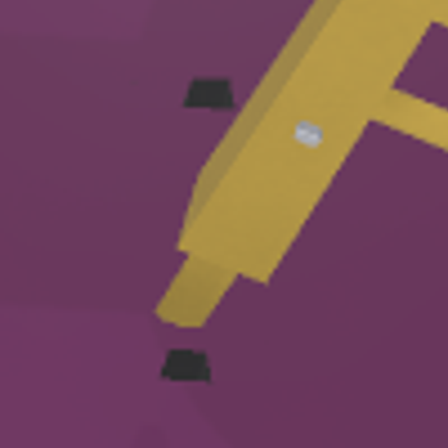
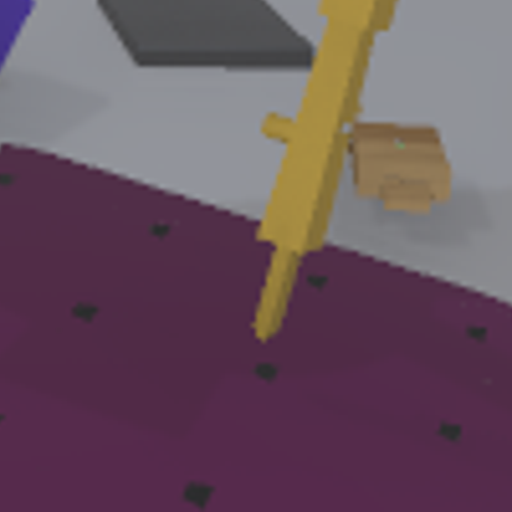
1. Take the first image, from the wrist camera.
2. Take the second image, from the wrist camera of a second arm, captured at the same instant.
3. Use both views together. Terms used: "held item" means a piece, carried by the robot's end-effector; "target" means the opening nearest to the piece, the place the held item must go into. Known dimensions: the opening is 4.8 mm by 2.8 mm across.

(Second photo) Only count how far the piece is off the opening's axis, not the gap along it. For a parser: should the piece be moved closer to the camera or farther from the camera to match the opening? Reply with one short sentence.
It should be moved farther from the camera.
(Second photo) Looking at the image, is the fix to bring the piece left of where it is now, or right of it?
The fix is to bring it right.
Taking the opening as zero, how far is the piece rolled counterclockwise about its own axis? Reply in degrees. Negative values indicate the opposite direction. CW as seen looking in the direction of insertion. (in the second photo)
-12
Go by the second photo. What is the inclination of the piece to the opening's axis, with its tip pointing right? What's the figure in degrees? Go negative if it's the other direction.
-1
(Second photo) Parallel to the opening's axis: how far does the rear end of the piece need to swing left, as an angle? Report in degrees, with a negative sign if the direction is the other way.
1
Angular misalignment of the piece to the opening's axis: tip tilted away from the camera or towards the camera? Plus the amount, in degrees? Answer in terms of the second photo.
Towards, 11°
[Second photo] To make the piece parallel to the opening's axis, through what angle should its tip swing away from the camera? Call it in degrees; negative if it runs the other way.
11
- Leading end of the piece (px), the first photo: (174, 316)
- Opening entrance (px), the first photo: (186, 365)
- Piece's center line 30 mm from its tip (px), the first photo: (328, 81)
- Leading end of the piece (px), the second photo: (263, 337)
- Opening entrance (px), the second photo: (266, 371)
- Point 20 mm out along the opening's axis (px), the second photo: (302, 234)
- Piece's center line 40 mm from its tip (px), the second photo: (351, 30)
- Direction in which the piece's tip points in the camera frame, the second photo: [-0.28, 0.92, 0.26]
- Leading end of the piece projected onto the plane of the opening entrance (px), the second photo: (253, 374)
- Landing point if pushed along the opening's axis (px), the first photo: (165, 350)
